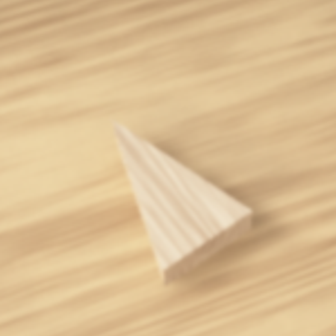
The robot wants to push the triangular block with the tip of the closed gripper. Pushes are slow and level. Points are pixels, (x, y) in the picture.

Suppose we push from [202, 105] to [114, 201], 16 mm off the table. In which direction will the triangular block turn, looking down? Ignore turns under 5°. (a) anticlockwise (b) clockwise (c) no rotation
a
